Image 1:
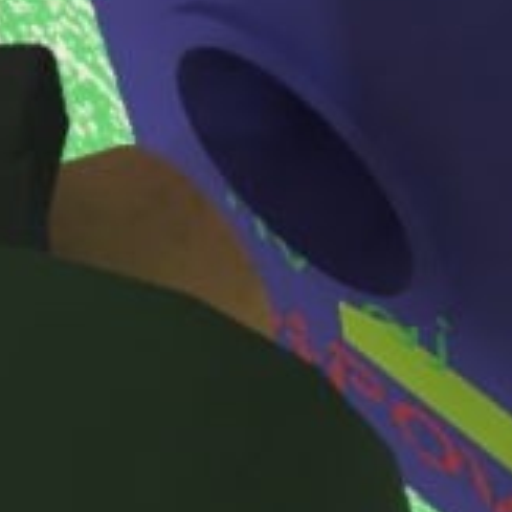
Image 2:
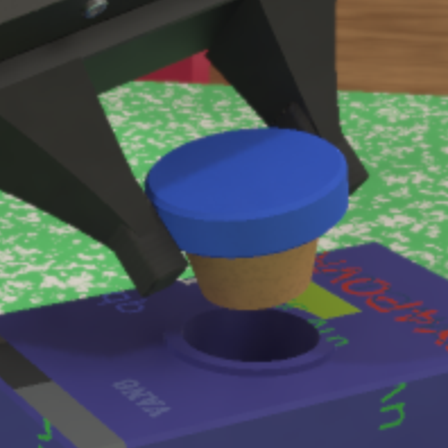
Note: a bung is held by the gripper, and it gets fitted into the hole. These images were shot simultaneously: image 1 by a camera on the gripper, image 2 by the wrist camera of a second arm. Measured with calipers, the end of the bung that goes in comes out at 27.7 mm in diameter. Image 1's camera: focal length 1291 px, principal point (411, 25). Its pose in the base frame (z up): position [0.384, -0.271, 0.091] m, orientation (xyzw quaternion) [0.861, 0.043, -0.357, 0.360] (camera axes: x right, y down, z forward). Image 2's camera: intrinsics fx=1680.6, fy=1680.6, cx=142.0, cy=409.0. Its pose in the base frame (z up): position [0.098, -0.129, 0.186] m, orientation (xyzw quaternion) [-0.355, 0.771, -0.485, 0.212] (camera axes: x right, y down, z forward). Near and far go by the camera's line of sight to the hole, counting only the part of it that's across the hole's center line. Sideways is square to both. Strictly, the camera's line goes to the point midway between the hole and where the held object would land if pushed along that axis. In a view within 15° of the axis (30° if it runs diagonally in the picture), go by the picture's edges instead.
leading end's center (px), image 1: (184, 260)
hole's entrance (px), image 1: (290, 176)
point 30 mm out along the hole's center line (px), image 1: (13, 434)
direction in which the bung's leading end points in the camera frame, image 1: [0.67, -0.44, 0.60]
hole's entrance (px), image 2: (250, 333)
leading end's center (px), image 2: (255, 281)
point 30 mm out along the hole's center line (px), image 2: (257, 191)
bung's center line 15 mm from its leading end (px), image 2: (248, 214)
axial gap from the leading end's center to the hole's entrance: 12 mm
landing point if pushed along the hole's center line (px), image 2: (252, 335)
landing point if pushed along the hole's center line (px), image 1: (281, 169)
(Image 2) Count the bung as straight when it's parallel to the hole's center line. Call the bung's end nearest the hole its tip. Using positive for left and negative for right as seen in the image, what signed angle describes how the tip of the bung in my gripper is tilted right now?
-7.6°
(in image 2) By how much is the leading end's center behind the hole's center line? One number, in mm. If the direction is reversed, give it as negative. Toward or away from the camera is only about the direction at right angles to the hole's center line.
-1
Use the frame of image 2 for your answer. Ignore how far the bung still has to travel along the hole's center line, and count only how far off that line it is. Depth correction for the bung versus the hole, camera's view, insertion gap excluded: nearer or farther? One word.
farther
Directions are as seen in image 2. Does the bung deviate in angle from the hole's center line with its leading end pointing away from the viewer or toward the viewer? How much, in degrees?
away, 7.7 degrees
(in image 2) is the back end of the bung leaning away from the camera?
no
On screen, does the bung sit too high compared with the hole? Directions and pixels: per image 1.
Yes
